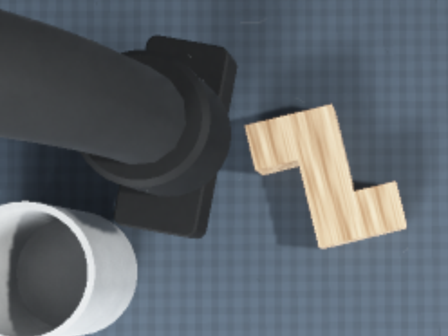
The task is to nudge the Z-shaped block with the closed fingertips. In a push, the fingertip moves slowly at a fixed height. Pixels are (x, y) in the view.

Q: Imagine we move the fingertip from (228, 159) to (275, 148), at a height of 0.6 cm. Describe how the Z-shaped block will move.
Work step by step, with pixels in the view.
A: In the view, it goes mostly right.
The center of mass is at (327, 178).
The push's line passes above the center of mass.
Pushing right, above the center of mass, turns it clockwise.
Answer: It slides, and turns clockwise by about 15° (seen from above).
